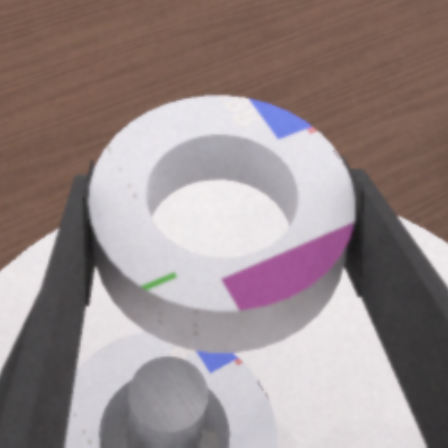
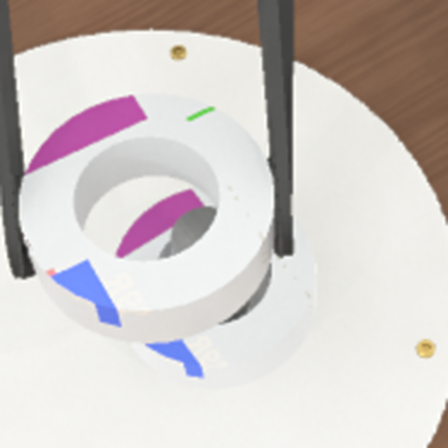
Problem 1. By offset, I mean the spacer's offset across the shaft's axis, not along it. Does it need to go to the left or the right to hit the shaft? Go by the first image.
left
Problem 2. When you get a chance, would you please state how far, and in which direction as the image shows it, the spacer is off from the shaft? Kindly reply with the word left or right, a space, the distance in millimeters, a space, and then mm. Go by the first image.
right 6.2 mm
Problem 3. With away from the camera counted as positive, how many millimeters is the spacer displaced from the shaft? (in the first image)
16.6 mm
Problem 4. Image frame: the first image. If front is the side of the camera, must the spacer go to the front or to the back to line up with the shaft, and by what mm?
To the front, 16.6 mm.
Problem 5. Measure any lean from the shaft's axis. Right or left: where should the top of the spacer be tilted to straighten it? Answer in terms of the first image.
right
